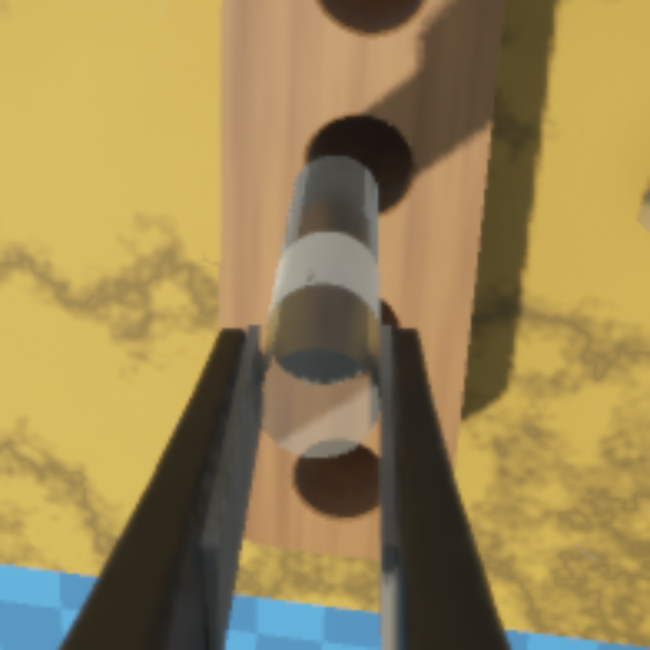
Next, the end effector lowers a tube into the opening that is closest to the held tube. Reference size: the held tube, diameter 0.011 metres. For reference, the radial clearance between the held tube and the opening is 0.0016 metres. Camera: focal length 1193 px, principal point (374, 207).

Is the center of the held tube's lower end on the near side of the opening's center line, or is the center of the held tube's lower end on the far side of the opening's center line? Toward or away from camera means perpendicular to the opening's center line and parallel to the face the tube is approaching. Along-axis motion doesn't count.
Far side

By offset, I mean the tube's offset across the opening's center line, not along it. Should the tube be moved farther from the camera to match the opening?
No

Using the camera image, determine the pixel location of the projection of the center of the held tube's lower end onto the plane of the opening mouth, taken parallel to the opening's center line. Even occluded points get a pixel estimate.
(338, 183)

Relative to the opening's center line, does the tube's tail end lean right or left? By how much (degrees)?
5° right

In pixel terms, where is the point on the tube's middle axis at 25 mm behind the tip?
(328, 273)

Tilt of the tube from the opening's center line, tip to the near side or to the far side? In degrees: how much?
4° to the far side

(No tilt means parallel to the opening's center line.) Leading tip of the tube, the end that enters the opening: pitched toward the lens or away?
Away

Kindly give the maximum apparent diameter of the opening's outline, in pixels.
108

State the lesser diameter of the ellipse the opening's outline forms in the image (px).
99

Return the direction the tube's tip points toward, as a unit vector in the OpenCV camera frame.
[0.00, -0.36, 0.93]

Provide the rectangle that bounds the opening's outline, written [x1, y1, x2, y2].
[306, 116, 413, 216]

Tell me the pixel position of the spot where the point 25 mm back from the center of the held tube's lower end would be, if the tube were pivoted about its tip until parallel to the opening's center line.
(305, 282)

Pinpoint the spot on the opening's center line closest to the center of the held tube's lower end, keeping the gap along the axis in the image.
(356, 177)

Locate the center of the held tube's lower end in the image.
(335, 193)
